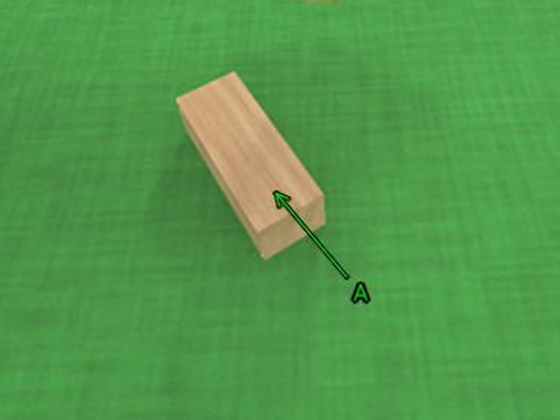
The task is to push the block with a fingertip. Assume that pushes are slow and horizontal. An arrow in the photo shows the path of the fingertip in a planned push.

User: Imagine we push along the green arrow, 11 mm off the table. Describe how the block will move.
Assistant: It slides along with almost no turn.
